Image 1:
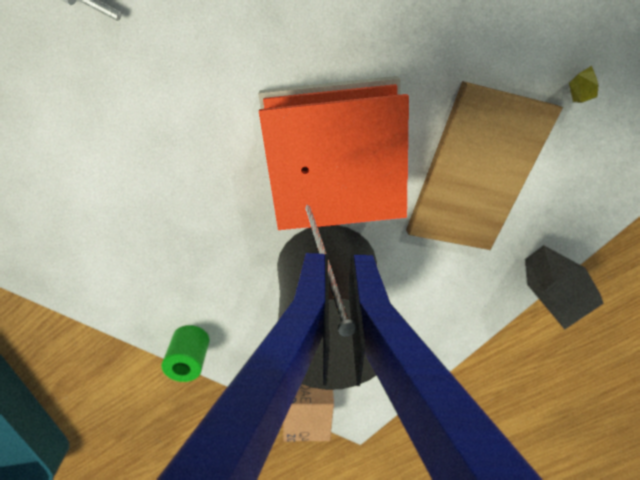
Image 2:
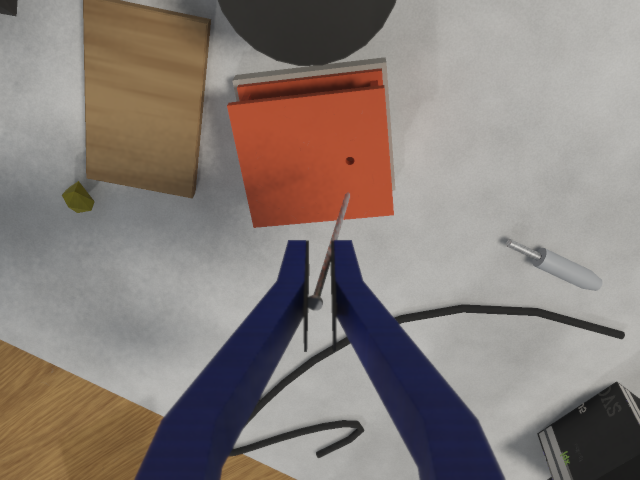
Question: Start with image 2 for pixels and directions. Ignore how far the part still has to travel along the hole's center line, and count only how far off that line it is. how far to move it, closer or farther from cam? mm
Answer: farther, 2 mm
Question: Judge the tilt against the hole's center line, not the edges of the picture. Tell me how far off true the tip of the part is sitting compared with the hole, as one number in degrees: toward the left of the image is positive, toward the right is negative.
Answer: -7°
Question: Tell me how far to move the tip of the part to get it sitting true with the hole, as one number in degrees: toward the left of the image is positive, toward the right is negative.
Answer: 7°
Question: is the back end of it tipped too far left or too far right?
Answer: left
